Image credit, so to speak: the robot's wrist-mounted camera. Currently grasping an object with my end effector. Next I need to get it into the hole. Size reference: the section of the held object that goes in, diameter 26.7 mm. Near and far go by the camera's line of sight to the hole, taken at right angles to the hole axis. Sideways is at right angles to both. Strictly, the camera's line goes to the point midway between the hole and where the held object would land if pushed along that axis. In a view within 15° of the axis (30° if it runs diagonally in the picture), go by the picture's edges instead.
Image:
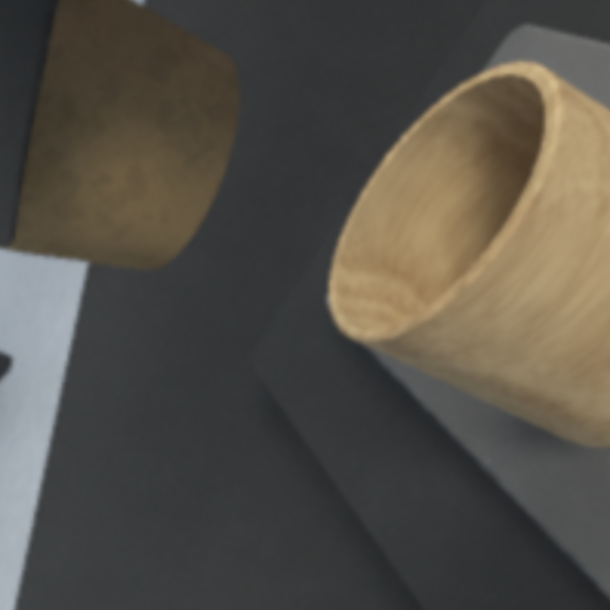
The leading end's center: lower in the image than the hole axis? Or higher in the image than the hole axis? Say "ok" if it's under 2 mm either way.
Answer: Lower
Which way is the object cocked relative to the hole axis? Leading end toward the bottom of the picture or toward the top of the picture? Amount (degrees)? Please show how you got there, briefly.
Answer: Leading end at (177, 166)
10 mm back along its center line: (102, 142)
If it were straight, that would be at (104, 129)
The difference has a component of 11.4 px toward the bottom of the picture
At about 10.29 px/mm, that's 11.4 / 10.29 = 1.1 mm
Its back end leans asin(1.1 / 10) = 6° that way, so its leading end points toward the top of the picture
=> 6 degrees up
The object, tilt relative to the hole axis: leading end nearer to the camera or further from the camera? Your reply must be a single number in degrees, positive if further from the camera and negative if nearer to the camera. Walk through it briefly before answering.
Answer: If it were straight, the object would be seen about 71° from end-on
It's seen about 64° from end-on
Its back end leans 71 - 64 = 7° nearer to the camera, so its leading end points further from the camera
=> 7
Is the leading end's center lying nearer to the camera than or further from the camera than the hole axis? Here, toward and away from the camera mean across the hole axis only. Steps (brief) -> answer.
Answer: Leading end at (177, 166), hole at (426, 208)
Gap along the axis ≈ 26.5 mm
Pushed straight in, it lands at (351, 255)
Its miss has a component of 36.8 px further from the camera
Scale that way ≈ 4.38 px/mm
Offset = 36.8 / 4.38 = 8.4 mm
=> Further
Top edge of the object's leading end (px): (222, 53)
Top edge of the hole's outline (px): (517, 74)
